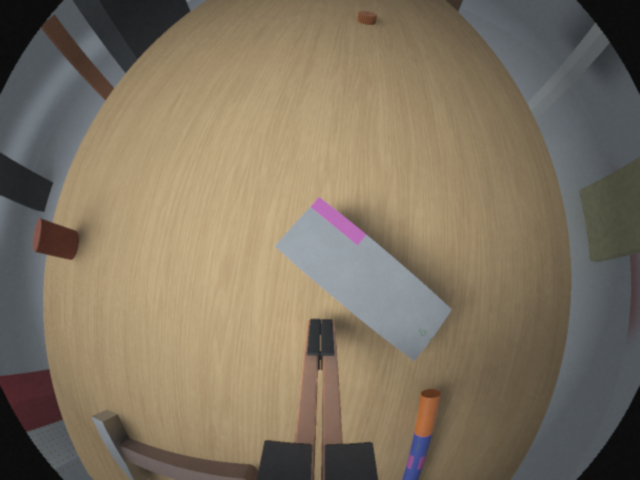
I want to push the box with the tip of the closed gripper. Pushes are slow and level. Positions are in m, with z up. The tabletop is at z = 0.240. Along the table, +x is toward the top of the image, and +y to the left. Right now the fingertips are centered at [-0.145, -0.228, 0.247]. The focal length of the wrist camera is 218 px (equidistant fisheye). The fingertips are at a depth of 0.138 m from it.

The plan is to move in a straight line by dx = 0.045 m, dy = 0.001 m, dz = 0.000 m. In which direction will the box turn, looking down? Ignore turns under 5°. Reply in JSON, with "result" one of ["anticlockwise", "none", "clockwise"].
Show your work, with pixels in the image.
The push goes from [321, 326] to [320, 260].
In the image, it goes mostly up.
The center of mass is at [364, 282].
The push's line passes left of the center of mass.
Pushing up, left of the center of mass, turns it clockwise.
Answer: {"result": "clockwise"}

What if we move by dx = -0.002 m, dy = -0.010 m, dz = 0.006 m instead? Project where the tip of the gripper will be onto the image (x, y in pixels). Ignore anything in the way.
[336, 330]
